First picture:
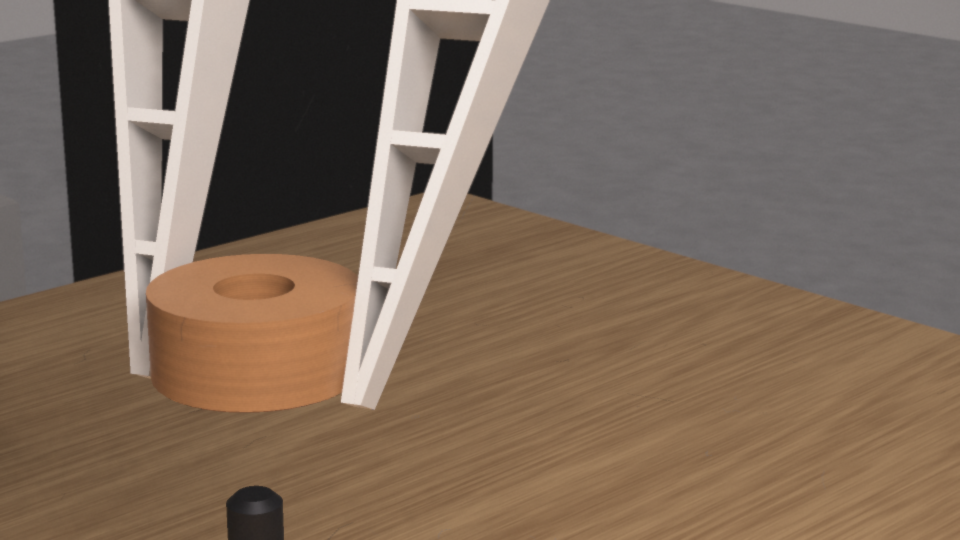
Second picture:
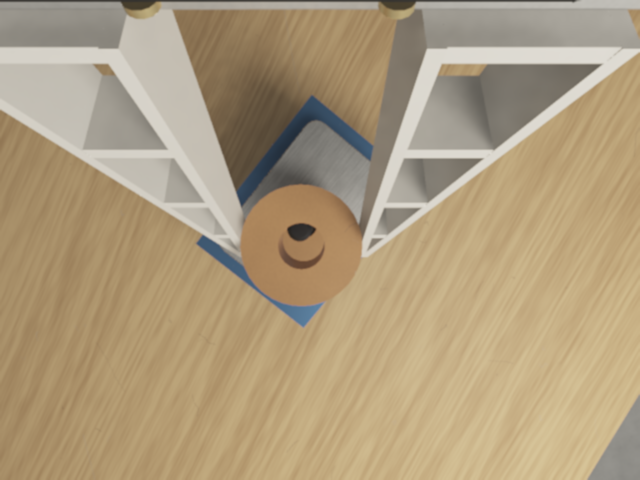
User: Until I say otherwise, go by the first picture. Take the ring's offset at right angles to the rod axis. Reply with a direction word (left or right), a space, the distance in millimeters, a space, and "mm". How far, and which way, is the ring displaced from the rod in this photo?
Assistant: right 1.8 mm
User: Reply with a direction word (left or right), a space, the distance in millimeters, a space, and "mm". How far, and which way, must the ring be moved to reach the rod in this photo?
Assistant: left 1.8 mm
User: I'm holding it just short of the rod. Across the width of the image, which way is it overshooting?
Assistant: To the right.
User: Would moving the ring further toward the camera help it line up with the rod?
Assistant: No
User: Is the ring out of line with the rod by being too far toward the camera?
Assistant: Yes
